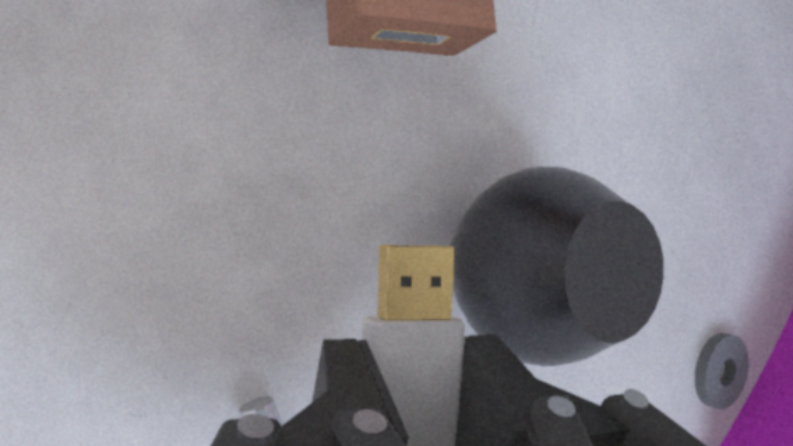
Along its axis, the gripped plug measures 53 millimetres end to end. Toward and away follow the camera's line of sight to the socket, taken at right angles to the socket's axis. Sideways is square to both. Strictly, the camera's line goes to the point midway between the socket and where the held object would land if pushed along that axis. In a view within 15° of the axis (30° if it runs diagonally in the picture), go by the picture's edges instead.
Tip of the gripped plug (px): [416, 245]
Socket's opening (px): [410, 37]
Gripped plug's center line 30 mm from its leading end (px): [407, 424]
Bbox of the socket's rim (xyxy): [372, 29, 448, 44]
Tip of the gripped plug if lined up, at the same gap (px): [417, 245]
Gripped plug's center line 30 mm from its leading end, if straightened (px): [408, 424]
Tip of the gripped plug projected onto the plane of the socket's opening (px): [409, 32]
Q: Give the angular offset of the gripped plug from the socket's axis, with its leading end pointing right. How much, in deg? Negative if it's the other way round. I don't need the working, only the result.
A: 1
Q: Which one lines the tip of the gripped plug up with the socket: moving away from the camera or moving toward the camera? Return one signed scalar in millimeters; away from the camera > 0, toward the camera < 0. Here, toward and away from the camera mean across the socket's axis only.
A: 3
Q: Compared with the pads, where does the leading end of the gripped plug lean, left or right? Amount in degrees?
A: 0°
